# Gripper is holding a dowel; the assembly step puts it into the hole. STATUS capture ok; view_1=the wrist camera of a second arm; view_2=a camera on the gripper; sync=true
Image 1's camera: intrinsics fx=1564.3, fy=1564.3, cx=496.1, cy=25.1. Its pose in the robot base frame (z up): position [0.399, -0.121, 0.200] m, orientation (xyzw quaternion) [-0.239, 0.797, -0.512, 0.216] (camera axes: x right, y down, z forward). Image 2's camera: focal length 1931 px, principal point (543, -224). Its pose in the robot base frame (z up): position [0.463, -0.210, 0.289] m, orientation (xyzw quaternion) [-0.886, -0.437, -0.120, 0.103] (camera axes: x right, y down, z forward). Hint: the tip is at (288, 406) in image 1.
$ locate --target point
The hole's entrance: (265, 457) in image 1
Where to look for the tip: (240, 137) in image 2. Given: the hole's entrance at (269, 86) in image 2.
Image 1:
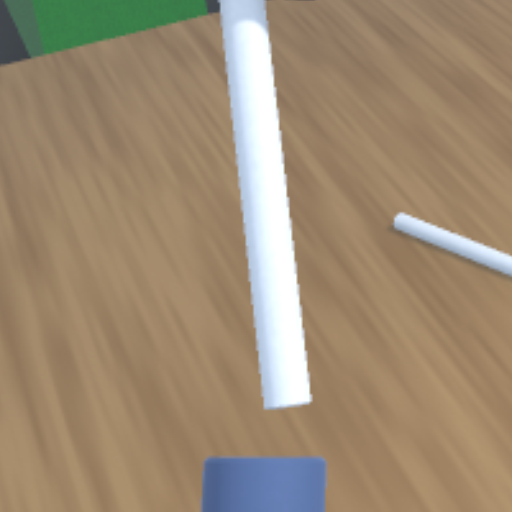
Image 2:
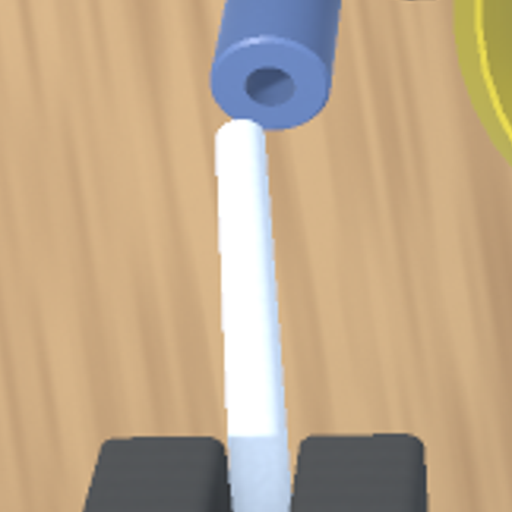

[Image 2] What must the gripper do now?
Swing the dowel's back end 9° left and 3° away from the camera, pivoting on its tip. Move the dowel 0.19 cm right and 0.25 cm toward the camera. Then guide it straight in.
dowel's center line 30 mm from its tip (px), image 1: (252, 90)
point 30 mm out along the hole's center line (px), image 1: (277, 131)
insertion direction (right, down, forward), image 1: [0.00, 0.97, -0.26]
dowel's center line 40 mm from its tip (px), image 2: (260, 495)
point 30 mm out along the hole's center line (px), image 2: (229, 333)
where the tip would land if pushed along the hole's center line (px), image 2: (246, 104)
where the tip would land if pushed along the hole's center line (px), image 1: (286, 457)
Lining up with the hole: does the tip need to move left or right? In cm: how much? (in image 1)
left, 0.19 cm
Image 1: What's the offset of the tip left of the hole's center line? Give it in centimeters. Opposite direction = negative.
-0.19
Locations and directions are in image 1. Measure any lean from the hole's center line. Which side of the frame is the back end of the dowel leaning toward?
Left
